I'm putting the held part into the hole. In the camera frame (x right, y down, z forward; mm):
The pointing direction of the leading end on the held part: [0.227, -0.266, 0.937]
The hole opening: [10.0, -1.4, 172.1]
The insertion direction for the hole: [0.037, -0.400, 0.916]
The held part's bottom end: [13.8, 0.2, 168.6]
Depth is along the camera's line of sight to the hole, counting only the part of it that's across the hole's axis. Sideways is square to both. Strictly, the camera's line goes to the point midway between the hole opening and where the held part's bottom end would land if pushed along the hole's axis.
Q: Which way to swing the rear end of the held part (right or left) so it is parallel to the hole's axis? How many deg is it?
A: right, 10°

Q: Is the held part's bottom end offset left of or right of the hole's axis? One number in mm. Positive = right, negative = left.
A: 4.0

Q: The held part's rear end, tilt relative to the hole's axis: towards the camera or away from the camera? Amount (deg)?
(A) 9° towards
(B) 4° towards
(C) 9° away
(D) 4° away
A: A
